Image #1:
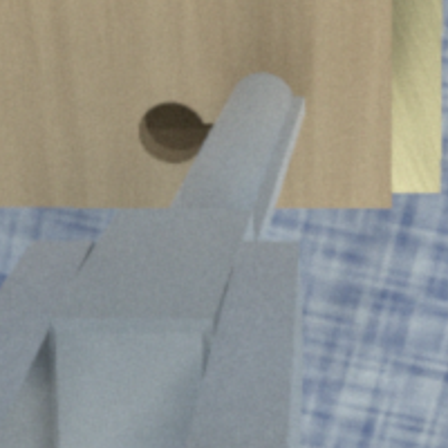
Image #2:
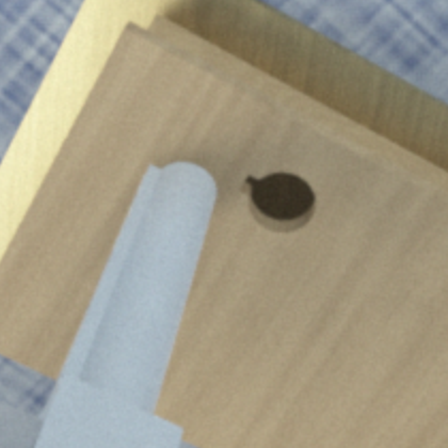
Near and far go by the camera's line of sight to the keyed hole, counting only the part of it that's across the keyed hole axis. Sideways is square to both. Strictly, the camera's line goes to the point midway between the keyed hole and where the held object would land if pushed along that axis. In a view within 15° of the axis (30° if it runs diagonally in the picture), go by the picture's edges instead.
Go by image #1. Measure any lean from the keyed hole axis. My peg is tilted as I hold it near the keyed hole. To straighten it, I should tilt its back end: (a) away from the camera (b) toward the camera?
a

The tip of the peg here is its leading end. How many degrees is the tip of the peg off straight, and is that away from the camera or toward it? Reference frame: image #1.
7°, away from the camera

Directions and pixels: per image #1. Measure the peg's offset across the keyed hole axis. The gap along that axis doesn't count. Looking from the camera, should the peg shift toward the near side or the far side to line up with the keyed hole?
Far side

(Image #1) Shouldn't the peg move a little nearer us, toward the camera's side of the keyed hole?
No

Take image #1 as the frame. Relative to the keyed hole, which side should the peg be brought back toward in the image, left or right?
Left

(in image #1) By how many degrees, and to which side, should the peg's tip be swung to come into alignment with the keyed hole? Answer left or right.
3 degrees, left

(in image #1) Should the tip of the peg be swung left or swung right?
It should be swung left.
